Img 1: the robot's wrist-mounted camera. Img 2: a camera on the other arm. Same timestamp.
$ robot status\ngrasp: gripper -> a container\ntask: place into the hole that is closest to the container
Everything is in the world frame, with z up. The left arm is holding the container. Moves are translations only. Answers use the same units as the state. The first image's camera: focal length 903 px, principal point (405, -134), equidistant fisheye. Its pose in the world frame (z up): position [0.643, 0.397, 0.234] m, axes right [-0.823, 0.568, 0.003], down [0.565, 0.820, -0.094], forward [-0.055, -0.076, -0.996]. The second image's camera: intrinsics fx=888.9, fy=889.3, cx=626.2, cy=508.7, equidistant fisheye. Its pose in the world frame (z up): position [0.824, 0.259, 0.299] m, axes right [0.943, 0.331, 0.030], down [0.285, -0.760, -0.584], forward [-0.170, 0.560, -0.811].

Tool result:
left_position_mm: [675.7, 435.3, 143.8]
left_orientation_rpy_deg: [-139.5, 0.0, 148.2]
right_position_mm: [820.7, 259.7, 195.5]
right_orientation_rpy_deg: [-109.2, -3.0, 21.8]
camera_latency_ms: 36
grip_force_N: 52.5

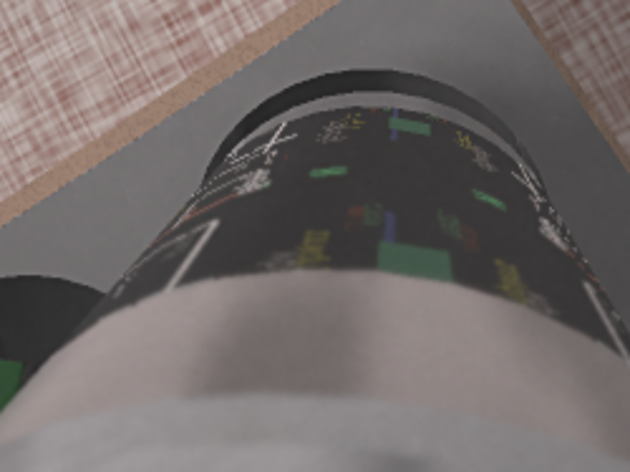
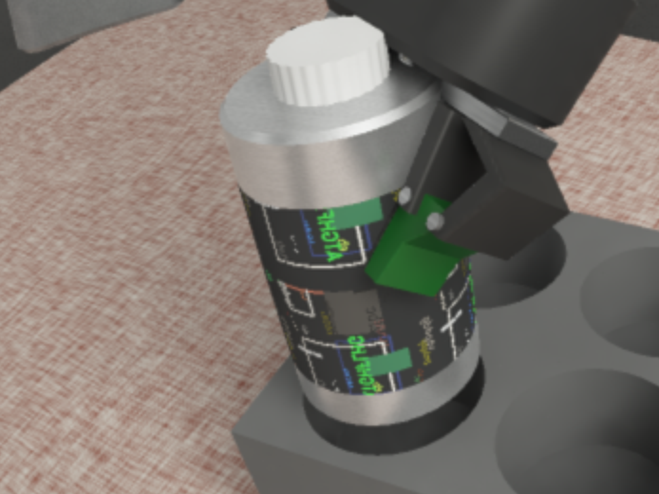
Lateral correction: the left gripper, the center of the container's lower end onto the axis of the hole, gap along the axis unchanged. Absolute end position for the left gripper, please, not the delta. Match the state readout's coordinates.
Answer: [675.8, 434.1, 143.8]

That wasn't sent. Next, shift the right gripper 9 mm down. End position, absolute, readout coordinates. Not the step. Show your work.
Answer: Now at [820.7, 259.7, 195.5]
Move by [0.0, 0.0, -9.0]
x: 820.7 + 0.0 = 820.7
y: 259.7 + 0.0 = 259.7
z: 195.5 - 9.0 = 186.5
Answer: [820.7, 259.7, 186.5]
